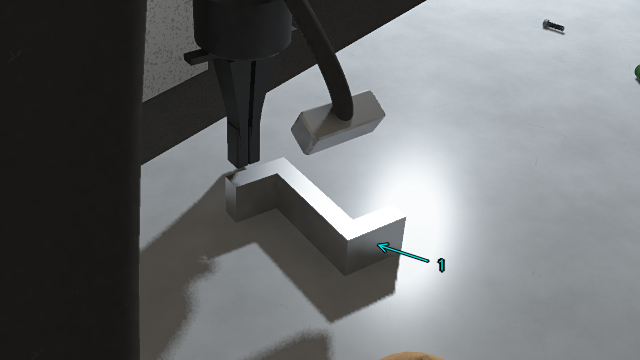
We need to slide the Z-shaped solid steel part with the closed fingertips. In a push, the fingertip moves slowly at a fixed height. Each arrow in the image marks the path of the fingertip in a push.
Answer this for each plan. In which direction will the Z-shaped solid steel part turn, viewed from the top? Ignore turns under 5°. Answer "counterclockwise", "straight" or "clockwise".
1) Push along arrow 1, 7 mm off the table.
straight
